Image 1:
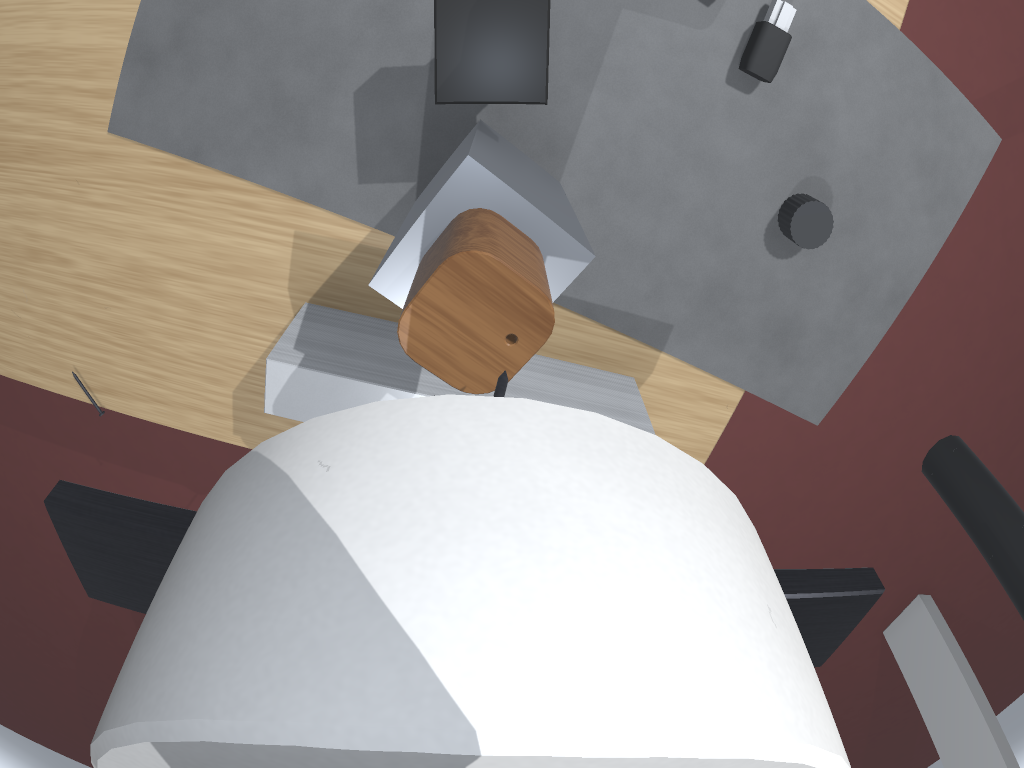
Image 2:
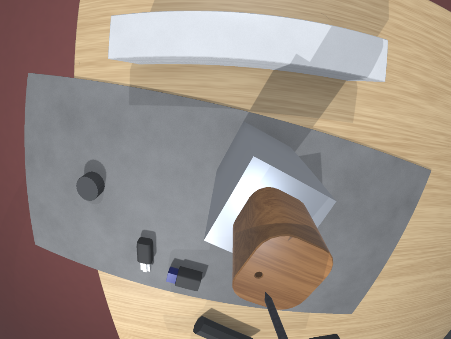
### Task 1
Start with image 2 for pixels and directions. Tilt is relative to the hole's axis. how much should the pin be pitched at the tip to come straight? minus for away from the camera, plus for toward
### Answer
+4°
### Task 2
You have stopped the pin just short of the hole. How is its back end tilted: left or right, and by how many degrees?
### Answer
Right, 9°
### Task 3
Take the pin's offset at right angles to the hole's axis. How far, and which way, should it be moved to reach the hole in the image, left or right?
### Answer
1.5 mm left
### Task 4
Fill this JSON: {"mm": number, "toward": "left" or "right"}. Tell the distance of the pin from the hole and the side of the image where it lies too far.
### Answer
{"mm": 1.5, "toward": "right"}
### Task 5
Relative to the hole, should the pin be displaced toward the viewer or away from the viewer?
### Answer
Away from the viewer
